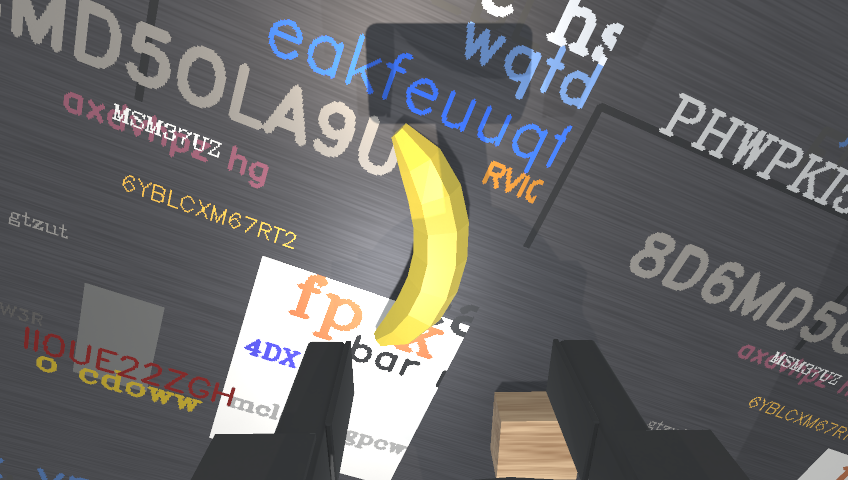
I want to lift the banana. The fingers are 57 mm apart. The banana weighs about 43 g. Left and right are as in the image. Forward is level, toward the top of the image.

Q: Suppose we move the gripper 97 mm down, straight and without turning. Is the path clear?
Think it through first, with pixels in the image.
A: Path of the gripper's tip: (451, 366) to (437, 239)
Height above the table: 108 mm to 11 mm
Nothing is in the way.
Answer: Yes.
